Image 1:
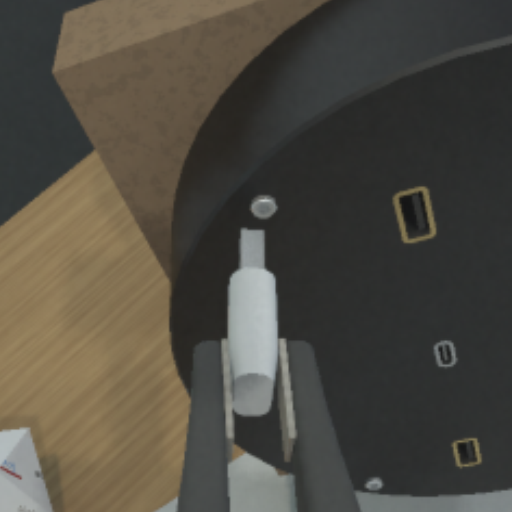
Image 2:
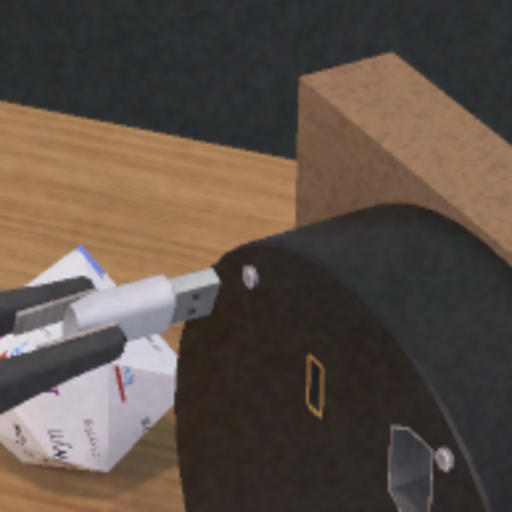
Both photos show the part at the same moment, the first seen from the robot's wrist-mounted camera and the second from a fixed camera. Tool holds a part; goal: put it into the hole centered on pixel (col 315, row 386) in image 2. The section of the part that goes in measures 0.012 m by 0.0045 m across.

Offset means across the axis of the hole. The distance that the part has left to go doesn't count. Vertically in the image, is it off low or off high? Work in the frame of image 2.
High

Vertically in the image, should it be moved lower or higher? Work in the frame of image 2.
Lower

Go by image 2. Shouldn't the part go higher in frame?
No

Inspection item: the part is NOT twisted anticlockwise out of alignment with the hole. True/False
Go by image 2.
True

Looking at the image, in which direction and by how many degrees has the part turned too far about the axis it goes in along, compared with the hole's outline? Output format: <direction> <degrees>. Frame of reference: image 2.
clockwise 21

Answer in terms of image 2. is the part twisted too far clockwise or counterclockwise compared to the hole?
clockwise

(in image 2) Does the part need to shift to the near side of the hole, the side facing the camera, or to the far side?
near

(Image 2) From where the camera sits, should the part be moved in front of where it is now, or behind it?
in front

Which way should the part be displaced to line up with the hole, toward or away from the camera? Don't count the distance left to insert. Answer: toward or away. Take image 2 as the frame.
toward

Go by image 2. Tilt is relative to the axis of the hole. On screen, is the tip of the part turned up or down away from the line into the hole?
down

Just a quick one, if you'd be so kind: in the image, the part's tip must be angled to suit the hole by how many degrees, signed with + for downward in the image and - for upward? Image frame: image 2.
-2°

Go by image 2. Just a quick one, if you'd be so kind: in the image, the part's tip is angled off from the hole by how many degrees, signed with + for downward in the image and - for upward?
+2°
